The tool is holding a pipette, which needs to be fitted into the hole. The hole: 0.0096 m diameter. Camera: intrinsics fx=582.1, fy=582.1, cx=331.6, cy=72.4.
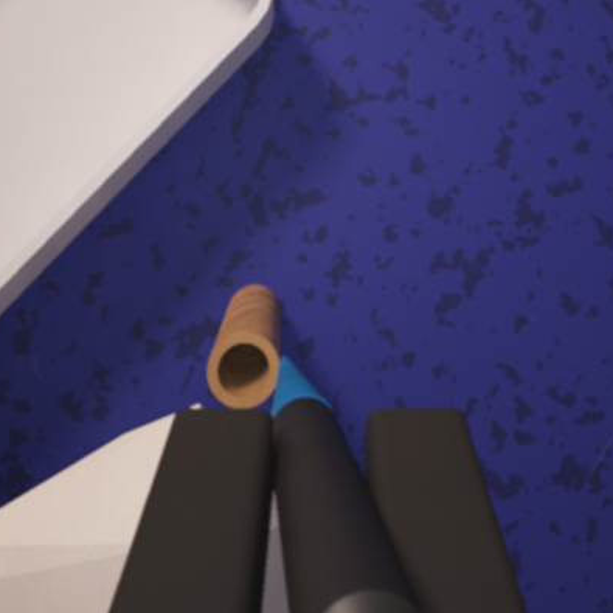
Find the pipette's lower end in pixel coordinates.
(284, 361)

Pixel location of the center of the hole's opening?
(243, 369)

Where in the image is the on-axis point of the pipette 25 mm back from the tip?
(298, 412)

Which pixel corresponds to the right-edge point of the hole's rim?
(269, 371)

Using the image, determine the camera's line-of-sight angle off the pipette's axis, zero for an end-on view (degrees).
15

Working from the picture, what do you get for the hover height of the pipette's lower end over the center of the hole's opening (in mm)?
8.0

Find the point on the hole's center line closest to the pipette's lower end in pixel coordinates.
(240, 386)

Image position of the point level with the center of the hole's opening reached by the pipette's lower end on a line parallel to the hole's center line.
(284, 346)

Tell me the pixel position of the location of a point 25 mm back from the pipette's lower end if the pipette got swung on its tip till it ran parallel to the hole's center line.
(285, 425)

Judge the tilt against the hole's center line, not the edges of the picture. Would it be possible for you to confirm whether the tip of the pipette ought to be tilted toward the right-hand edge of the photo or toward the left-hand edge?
It ought to be tilted toward the right-hand edge.

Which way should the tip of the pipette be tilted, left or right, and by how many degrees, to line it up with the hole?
Right, 4 degrees

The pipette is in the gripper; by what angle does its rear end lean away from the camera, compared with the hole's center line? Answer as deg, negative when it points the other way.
-4

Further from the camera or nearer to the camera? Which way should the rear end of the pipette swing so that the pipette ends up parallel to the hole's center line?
Further

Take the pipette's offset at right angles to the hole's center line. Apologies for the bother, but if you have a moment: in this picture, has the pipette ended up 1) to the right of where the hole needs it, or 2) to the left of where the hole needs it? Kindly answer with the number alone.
1

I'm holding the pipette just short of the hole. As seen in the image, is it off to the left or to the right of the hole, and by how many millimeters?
To the right, 7.2 mm

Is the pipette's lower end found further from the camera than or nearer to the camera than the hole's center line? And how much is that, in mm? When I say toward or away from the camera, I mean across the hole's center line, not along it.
4.5 mm nearer

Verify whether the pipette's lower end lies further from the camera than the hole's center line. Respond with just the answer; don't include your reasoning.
No
